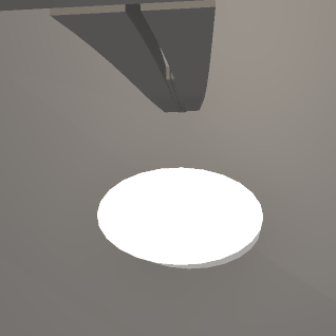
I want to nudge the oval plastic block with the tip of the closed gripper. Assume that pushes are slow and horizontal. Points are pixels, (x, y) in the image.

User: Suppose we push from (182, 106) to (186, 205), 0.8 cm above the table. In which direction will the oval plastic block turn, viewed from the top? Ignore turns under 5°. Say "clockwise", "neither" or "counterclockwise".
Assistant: neither
